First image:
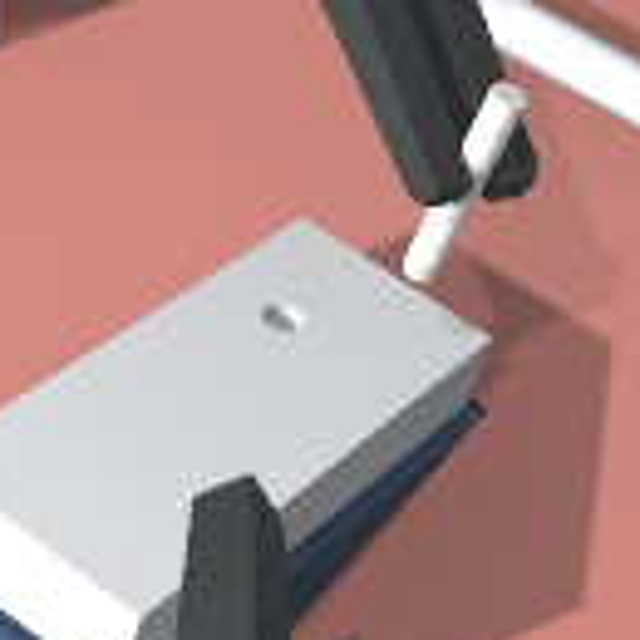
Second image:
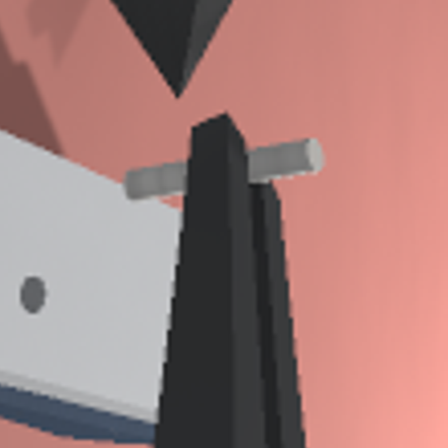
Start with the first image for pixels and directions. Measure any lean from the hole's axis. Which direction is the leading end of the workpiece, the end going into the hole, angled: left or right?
left
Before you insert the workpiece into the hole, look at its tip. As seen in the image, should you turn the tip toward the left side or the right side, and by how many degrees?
The right side, 5 degrees
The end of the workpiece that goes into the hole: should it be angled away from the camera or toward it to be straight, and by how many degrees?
Toward the camera, 5°
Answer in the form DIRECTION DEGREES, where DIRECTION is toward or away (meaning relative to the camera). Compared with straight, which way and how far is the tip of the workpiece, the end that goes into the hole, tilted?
away 5
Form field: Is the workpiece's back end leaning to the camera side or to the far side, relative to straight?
The back end leans 5° to the camera side.
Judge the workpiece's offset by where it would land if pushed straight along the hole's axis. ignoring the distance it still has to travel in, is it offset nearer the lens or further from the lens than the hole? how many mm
nearer the lens, 3 mm
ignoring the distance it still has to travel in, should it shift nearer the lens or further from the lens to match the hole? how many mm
further from the lens, 3 mm
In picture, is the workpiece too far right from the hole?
Yes
